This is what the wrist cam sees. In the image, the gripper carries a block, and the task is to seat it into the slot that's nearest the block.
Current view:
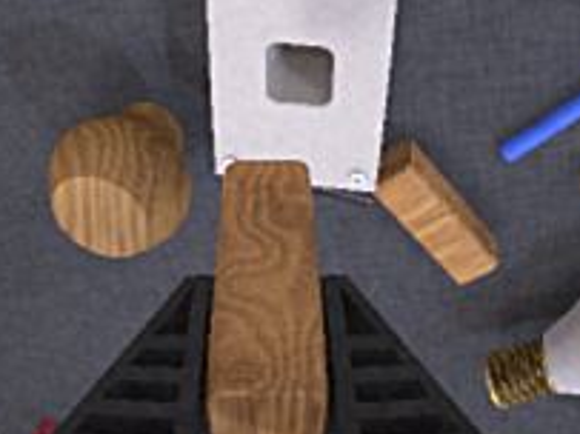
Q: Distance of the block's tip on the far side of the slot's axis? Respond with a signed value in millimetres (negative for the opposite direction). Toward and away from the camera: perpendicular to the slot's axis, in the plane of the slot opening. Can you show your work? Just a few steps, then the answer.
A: Tip at (267, 191), slot at (298, 76)
Gap along the axis ≈ 46.5 mm
Pushed straight in, it lands at (298, 82)
Its miss has a component of 6.3 px to the far side
Scale that way ≈ 3.19 px/mm
Offset = 6.3 / 3.19 = 2.0 mm
Answer: 2.0
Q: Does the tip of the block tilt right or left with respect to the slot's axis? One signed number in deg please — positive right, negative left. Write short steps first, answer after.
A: Tip at (267, 191)
50 mm back along its center line: (267, 393)
If it were straight, that would be at (209, 389)
The difference has a component of 56.2 px right
At about 6.37 px/mm, that's 56.2 / 6.37 = 8.8 mm
Its tail end leans asin(8.8 / 50) = 10° that way, so its tip points left
Answer: -10
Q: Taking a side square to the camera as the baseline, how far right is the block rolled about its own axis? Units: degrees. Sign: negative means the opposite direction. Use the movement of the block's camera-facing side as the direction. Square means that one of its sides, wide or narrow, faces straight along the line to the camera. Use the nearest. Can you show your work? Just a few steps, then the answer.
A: Across its tip, its midline runs from (227, 191) to (306, 191)
Square to the camera, that would run from (227, 191) to (306, 191)
So it's rolled about 0°
Answer: 0
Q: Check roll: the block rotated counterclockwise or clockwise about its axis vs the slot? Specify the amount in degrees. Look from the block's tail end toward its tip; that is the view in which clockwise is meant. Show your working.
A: Across its tip, its midline runs from (227, 191) to (306, 191)
Matched to the slot, that would run from (227, 191) to (306, 191)
So it's rolled about 0°
Answer: 0°
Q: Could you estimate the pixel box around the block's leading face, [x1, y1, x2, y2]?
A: [225, 160, 308, 221]
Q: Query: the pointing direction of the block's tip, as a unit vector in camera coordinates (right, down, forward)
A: [0.00, -0.55, 0.84]
